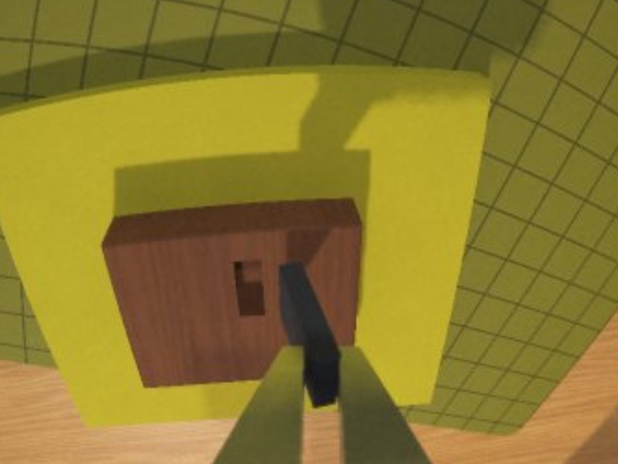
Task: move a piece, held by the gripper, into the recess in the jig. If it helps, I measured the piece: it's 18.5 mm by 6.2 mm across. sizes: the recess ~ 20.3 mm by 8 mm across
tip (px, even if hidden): [289, 286]
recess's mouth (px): [249, 289]
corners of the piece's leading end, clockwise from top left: [280, 265], [296, 262], [296, 306], [282, 309]
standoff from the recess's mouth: 9.9 mm
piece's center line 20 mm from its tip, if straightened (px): [293, 333]
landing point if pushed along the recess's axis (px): [287, 267]

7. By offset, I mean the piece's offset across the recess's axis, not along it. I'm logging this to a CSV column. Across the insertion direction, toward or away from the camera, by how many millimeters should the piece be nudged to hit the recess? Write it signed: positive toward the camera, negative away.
-7.2

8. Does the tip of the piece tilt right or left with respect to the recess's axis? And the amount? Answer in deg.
11 degrees left

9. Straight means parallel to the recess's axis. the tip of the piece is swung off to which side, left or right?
left

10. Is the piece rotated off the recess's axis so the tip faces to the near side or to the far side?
near side

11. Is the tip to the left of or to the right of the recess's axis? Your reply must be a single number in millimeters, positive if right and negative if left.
11.2
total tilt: 13 degrees
